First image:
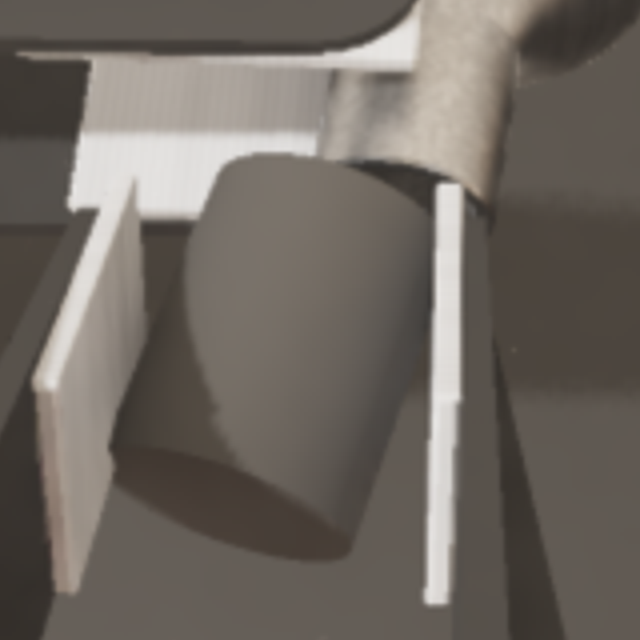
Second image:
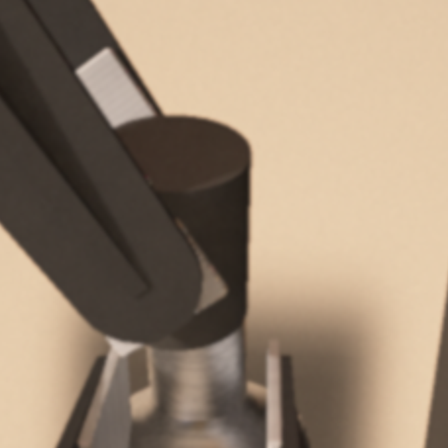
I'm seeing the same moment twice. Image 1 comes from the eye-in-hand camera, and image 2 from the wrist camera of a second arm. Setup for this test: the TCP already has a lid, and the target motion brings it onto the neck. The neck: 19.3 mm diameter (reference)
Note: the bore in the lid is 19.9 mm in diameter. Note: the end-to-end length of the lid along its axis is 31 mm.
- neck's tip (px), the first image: (399, 211)
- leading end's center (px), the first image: (333, 220)
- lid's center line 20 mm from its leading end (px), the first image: (264, 400)
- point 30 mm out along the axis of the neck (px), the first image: (346, 488)
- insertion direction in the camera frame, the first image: [0.15, -0.88, 0.45]
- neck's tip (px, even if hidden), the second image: (194, 307)
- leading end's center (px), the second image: (179, 307)
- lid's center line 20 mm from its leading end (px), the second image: (175, 211)
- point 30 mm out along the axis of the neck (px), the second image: (186, 151)
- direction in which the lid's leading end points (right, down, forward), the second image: [-0.04, 0.72, 0.70]
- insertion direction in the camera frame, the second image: [0.00, 0.81, 0.58]
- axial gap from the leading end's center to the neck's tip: 3.3 mm
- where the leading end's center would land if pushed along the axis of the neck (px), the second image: (180, 323)
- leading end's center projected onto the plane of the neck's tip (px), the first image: (339, 192)
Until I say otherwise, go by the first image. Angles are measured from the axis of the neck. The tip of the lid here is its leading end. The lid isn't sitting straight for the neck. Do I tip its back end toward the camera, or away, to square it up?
Toward
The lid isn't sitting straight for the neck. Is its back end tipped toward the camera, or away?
Away
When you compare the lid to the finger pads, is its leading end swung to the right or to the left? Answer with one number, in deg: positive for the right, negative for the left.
16
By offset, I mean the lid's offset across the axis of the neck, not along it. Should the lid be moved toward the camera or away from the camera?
away from the camera
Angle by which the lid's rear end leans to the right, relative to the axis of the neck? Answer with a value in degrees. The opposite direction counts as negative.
-8
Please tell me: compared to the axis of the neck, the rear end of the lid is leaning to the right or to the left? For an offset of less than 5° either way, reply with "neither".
left
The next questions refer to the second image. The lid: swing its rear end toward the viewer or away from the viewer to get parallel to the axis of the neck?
away
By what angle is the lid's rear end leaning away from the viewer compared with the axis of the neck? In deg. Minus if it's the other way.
-9
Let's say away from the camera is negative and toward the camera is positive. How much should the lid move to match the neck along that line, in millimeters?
-5.8 mm
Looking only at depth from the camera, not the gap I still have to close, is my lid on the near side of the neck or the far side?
It's on the near side.
